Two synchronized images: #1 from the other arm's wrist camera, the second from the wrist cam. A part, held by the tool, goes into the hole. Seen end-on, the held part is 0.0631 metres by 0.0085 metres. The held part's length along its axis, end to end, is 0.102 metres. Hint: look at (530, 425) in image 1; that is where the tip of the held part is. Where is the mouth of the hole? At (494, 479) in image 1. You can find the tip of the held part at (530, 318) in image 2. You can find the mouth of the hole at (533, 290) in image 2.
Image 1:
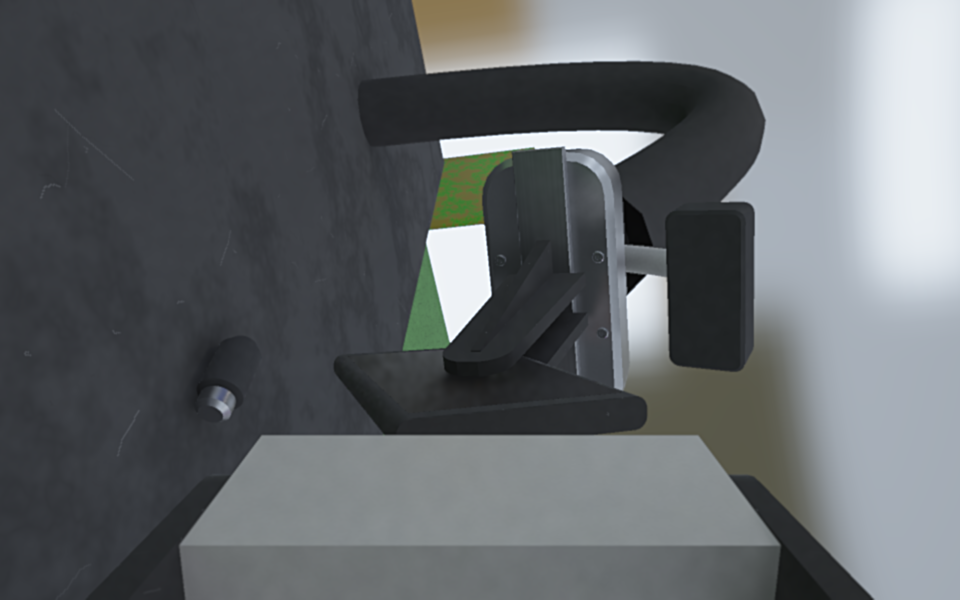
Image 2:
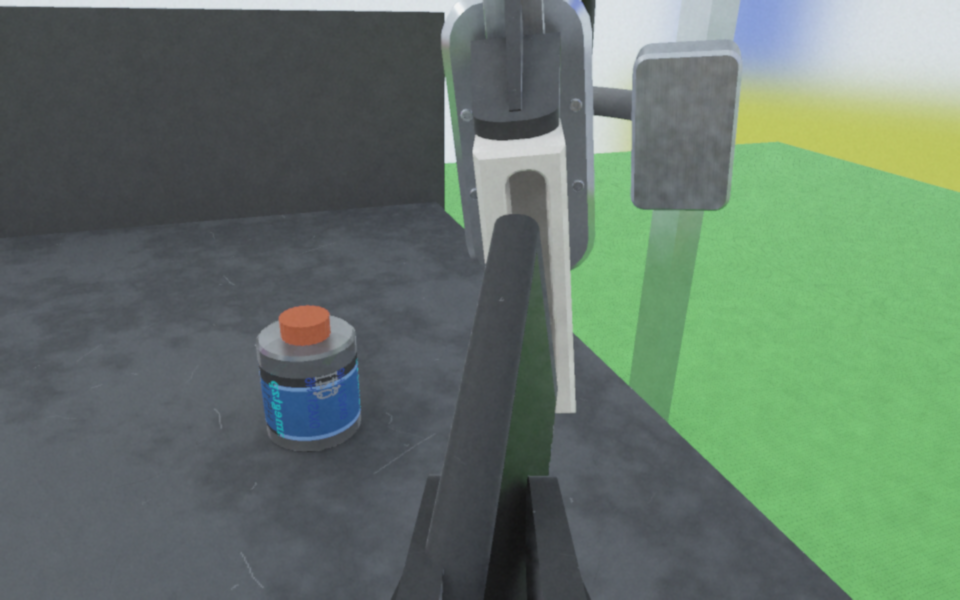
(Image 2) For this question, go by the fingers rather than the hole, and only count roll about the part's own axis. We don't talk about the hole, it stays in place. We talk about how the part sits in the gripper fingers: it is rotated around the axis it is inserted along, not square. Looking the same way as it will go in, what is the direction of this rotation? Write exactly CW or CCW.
CCW
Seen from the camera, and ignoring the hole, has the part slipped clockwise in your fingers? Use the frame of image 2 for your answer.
No
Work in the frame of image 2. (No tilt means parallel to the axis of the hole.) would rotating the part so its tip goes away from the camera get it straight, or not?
yes
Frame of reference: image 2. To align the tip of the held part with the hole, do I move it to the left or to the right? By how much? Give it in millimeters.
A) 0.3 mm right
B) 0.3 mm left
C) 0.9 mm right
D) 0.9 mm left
C
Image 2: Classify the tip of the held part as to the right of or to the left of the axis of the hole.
left
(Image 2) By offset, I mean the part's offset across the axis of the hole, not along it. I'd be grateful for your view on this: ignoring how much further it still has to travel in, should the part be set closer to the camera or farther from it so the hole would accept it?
farther
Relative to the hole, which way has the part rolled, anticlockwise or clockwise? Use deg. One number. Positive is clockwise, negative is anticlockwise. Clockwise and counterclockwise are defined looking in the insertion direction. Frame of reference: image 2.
-1
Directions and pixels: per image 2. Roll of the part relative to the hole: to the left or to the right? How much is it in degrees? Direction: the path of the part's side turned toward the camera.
left, 1°
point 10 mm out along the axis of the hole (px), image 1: (493, 455)
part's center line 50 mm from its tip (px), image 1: (462, 385)
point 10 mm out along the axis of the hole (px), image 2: (534, 311)
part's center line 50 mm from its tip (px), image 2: (496, 547)
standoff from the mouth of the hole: 26.8 mm
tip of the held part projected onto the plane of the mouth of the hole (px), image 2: (528, 260)
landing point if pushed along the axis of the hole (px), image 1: (540, 482)
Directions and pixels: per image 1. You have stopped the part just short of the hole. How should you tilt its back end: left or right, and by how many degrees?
Right, 21°
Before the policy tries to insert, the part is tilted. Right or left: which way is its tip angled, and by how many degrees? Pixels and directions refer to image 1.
Right, 21 degrees
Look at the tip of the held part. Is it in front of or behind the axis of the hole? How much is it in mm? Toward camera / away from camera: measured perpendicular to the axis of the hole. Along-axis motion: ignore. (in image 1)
behind, 1.6 mm
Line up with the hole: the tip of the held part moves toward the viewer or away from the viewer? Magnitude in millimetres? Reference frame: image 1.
toward, 1.6 mm
